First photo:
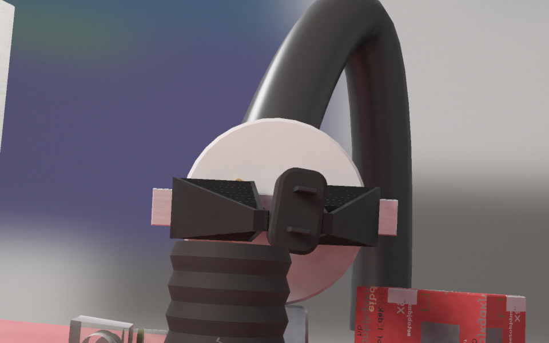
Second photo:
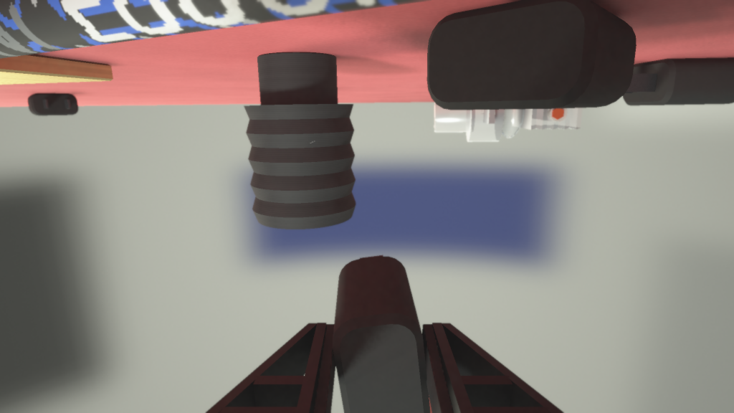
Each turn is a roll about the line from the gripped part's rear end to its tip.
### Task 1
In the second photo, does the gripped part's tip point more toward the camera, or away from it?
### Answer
away
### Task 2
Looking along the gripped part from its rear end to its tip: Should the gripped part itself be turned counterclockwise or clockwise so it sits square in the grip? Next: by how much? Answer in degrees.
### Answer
clockwise, 7°
